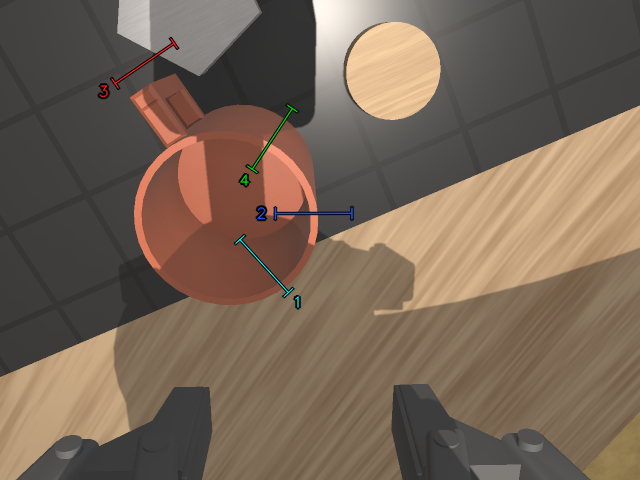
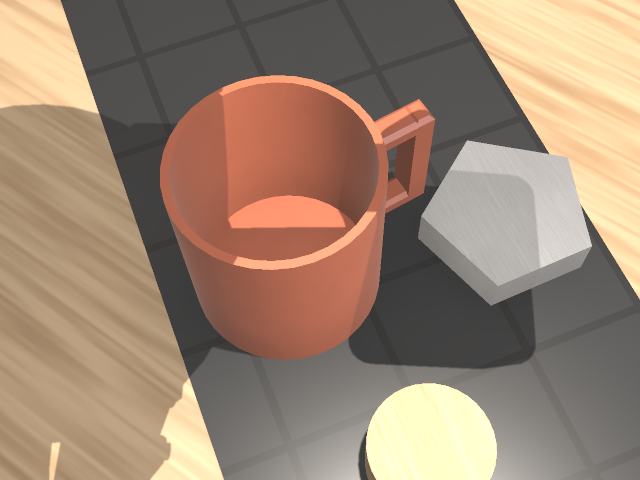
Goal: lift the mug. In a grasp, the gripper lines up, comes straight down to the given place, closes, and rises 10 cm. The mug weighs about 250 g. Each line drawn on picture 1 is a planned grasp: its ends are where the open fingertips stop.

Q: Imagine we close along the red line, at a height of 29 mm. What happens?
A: The fingers miss it, and close on air.
